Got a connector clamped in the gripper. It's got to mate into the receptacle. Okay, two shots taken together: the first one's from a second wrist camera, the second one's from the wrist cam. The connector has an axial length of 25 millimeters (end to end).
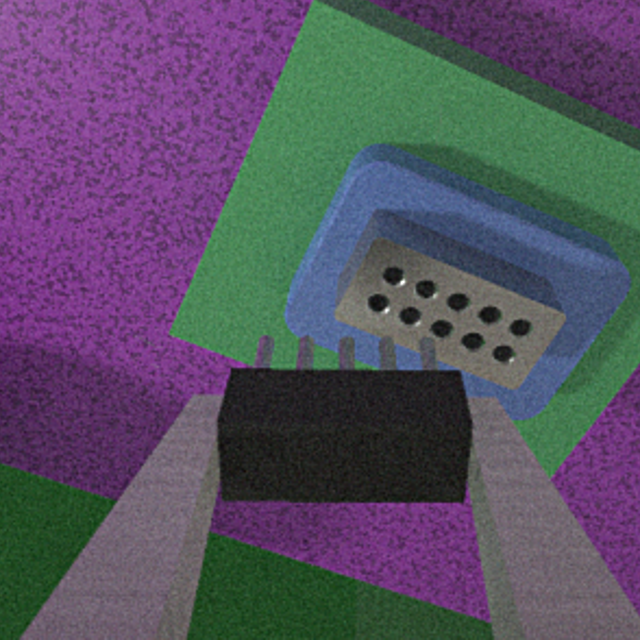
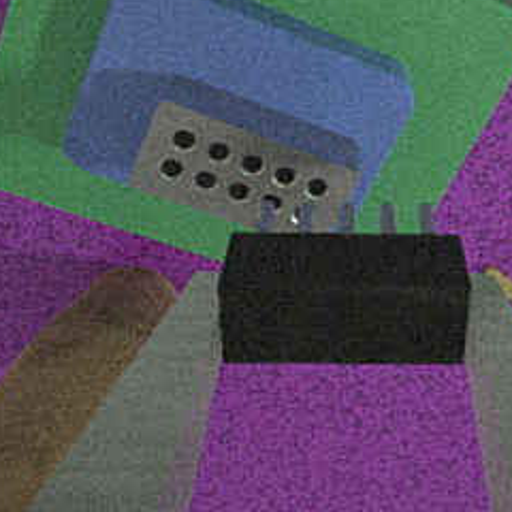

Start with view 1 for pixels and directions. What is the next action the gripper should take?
Turn the connector 24 degrees clockwise, as seen from its back end. Shift the connector 23 mm to the right and 2 mm further from the camera. Then guide it straight in.
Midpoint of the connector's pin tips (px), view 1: (346, 358)
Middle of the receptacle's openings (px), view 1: (449, 316)
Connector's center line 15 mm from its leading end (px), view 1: (345, 417)
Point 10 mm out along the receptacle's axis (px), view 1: (455, 347)
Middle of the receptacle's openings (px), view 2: (245, 179)
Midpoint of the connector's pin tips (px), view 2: (346, 224)
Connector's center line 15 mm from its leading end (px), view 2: (345, 281)
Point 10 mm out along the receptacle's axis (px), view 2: (238, 208)
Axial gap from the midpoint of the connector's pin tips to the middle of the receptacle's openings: 15 mm
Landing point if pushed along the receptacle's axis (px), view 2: (345, 180)
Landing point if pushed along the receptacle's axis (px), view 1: (349, 312)
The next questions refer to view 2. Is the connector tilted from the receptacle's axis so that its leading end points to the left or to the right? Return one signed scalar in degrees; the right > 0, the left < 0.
+2
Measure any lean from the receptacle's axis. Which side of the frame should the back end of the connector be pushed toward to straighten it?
Right
